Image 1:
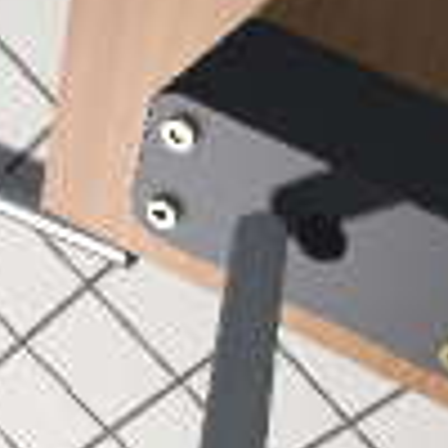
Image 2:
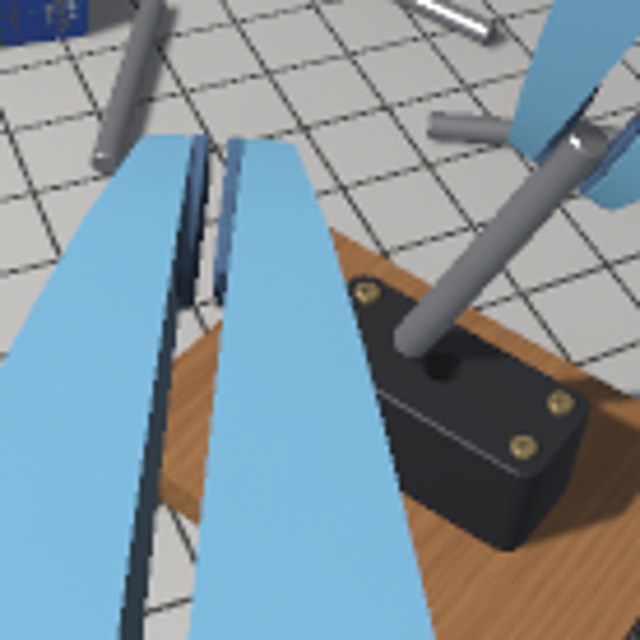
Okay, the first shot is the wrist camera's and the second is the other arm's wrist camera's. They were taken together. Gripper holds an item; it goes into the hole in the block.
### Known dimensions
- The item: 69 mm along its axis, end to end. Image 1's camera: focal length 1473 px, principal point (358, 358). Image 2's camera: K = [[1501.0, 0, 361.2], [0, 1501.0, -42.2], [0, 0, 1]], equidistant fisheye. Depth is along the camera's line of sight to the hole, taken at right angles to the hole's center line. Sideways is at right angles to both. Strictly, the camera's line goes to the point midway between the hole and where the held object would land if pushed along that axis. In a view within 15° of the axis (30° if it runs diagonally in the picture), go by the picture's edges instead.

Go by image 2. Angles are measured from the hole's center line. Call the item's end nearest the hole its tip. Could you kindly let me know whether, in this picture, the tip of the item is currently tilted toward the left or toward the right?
The tip is tilted toward the left.
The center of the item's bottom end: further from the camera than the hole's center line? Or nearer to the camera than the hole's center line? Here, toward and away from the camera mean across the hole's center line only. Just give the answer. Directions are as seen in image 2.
Further
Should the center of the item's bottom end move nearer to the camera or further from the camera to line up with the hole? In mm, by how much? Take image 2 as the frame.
2.2 mm nearer
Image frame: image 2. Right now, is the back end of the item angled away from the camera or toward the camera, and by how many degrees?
Toward the camera, 7 degrees
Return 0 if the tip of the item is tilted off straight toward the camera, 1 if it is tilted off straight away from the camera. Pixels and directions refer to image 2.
1
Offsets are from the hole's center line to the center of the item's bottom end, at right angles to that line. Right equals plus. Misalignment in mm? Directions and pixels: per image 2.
-7.0 mm
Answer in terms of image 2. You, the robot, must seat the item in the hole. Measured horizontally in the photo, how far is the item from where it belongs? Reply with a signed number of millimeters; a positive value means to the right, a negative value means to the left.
-7.0 mm
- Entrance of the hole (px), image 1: (320, 237)
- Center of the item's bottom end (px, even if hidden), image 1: (260, 233)
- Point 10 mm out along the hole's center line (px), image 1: (289, 275)
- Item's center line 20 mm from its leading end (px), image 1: (248, 324)
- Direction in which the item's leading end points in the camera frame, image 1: [0.02, -0.62, 0.78]
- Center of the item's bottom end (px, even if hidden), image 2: (409, 342)
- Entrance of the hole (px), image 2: (442, 366)
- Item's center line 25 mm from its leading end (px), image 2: (468, 277)
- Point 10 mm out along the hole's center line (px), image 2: (448, 332)
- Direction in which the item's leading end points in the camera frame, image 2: [-0.39, 0.65, 0.65]
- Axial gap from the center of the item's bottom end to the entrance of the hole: 3.1 mm
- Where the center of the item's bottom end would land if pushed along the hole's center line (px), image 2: (408, 352)
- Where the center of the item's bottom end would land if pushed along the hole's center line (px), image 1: (270, 222)
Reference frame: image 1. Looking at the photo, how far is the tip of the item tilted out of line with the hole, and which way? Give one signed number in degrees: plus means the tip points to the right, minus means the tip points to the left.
-19°
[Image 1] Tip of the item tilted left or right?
Left
